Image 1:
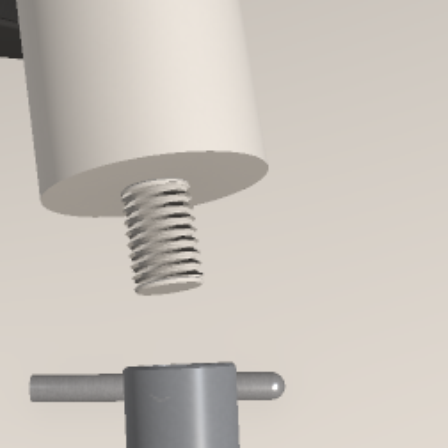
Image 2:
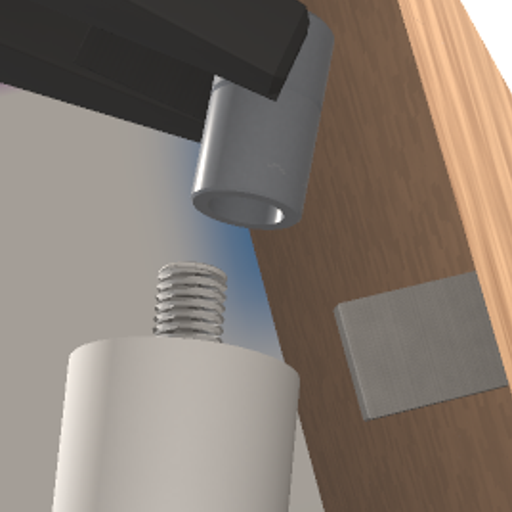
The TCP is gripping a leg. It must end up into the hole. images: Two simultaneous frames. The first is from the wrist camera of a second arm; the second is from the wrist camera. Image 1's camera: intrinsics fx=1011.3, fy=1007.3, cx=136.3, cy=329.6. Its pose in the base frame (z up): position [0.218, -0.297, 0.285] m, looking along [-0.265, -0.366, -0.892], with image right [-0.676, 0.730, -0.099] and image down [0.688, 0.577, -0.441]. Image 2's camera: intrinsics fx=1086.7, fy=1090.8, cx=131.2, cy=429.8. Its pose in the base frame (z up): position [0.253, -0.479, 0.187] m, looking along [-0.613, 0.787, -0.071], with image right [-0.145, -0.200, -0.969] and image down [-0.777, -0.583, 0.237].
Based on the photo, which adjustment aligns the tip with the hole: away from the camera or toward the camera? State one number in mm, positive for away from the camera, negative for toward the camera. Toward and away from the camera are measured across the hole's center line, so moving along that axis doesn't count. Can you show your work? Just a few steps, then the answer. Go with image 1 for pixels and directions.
Image 1: tip at (169, 288), hole at (179, 364)
Image 2: tip at (193, 273), hole at (245, 210)
Let g be the gap along the axis, d the offset away from image 1's camera, and s the offset to the right in image 1
s ≈ -0.9 mm
In image 1 it looks 10.5 mm out along the axis: 1.0 g + 0.02 d = 10.5
In image 2 it looks -5.5 mm across the axis (right is positive): 1.0 d - 0.04 s = -5.5
Solving: g = 10.6 mm, d = -5.5 mm
Final answer: 5.5
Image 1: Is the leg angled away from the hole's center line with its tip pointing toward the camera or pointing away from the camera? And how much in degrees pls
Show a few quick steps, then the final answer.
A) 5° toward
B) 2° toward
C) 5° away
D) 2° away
If it were straight, the leg would be seen about 93° from end-on
It's seen about 98° from end-on
Its tail end leans 98 - 93 = 5° away from the camera, so its tip points toward the camera
Final answer: A
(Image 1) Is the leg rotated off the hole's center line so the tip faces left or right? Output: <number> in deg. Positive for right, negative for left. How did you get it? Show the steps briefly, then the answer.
Tip at (169, 288)
30 mm back along its center line: (138, 81)
If it were straight, that would be at (159, 72)
The difference has a component of 21.5 px left
At about 7.17 px/mm, that's 21.5 / 7.17 = 3.0 mm
Its tail end leans asin(3.0 / 30) = 6° that way, so its tip points right
Final answer: 6
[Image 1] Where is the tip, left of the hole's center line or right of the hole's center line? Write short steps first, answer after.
Tip at (169, 288), hole at (179, 364)
Gap along the axis ≈ 10.6 mm
Pushed straight in, it lands at (173, 365)
Its miss has a component of 6.2 px left
Scale that way ≈ 7.14 px/mm
Offset = 6.2 / 7.14 = 0.9 mm
Final answer: left
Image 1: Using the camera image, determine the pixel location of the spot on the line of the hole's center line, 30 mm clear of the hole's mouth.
(169, 156)
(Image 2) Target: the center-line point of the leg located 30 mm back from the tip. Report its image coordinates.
(172, 483)
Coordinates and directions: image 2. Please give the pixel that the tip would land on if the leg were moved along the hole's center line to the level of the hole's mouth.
(207, 201)
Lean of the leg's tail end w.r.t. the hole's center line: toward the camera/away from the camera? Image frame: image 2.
toward
